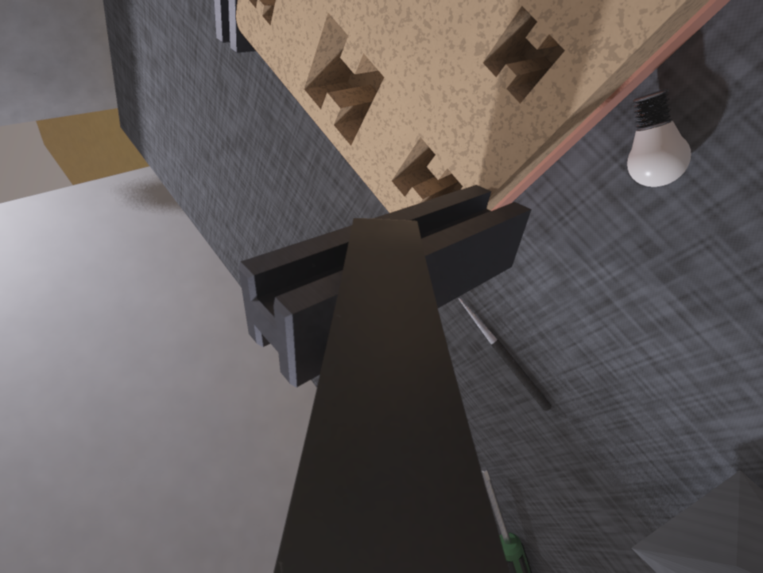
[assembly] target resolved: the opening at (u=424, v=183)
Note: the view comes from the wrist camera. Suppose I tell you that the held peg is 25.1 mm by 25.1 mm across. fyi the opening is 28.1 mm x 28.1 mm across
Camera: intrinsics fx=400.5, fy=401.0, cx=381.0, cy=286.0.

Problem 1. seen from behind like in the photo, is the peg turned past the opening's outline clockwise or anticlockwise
anticlockwise

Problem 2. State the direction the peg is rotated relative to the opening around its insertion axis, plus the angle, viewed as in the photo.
counterclockwise, 30°

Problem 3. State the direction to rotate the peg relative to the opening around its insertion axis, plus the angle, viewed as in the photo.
clockwise, 30°

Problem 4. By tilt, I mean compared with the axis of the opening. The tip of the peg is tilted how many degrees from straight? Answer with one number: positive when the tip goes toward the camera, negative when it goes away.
+3°

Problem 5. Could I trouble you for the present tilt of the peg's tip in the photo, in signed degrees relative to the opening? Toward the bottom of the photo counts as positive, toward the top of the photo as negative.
+7°

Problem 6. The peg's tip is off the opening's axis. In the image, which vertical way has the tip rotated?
Down

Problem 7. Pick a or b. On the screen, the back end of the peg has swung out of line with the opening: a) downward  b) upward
b

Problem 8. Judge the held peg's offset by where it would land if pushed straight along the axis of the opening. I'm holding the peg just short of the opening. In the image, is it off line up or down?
down

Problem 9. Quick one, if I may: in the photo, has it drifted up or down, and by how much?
Down, 30 mm

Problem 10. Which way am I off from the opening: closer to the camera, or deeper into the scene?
Closer to the camera.

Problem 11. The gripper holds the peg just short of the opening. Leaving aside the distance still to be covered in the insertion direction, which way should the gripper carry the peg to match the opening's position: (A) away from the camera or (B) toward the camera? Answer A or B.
A
